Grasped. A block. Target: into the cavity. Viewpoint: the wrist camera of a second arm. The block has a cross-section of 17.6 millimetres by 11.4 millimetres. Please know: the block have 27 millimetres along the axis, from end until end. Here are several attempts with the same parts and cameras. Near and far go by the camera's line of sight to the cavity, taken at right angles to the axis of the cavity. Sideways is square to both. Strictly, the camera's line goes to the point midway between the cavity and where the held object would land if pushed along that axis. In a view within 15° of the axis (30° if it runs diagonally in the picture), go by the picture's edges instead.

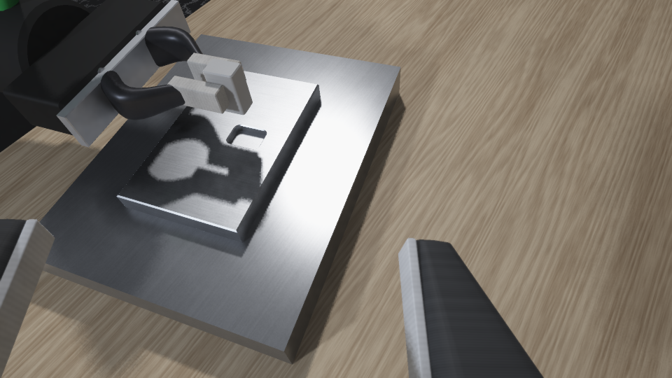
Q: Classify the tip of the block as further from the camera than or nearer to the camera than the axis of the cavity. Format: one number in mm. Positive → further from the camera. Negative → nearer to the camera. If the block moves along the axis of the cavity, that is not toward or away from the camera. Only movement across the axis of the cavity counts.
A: 0.0
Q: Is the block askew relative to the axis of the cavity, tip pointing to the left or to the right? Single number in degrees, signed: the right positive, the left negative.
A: 0
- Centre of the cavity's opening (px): (246, 136)
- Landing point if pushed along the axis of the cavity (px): (246, 136)
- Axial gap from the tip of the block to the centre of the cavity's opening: 24.9 mm

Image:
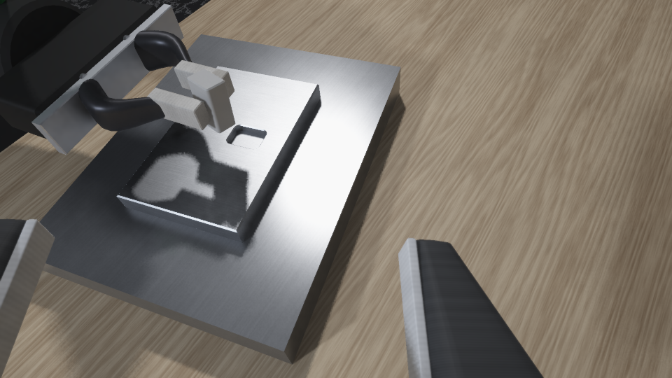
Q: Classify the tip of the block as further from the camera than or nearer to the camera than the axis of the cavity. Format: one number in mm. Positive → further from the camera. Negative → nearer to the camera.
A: -11.1
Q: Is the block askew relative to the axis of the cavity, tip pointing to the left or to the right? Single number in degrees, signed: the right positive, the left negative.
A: -5
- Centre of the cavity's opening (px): (246, 136)
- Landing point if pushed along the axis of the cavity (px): (232, 155)
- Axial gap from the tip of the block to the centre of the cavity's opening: 27.7 mm

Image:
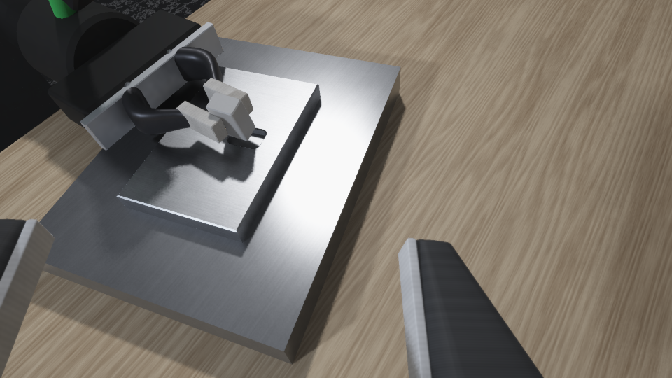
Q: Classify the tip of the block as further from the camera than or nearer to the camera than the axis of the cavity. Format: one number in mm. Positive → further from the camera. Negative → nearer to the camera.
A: 2.2
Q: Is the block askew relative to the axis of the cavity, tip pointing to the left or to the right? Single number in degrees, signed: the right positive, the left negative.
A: 7
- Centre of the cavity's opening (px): (246, 136)
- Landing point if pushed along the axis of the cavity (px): (241, 135)
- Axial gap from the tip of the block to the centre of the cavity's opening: 4.6 mm

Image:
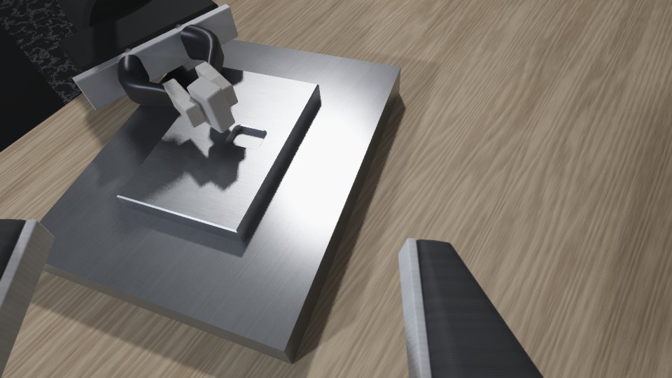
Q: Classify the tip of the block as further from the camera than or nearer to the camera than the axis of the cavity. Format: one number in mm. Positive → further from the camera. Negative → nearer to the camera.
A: 5.7
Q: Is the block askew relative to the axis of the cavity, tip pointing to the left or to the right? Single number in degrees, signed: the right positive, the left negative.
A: 1
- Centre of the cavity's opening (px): (246, 136)
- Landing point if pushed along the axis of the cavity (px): (225, 136)
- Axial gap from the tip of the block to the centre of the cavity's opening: 12.8 mm
